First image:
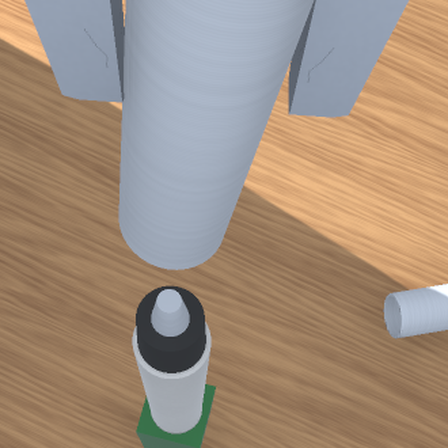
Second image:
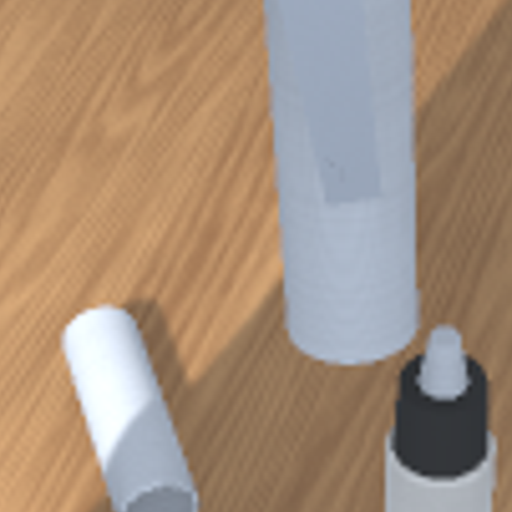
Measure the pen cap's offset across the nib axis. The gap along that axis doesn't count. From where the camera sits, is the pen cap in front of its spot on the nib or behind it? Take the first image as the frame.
behind
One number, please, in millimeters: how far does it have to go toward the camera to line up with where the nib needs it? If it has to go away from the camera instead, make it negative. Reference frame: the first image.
+12.5 mm
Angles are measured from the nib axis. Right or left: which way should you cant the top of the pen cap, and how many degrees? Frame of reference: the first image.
Left, 7 degrees
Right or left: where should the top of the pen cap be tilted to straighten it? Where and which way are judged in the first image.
left
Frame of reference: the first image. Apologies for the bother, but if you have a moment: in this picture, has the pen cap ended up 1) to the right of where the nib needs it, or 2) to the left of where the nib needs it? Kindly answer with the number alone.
1
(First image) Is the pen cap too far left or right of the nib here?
right
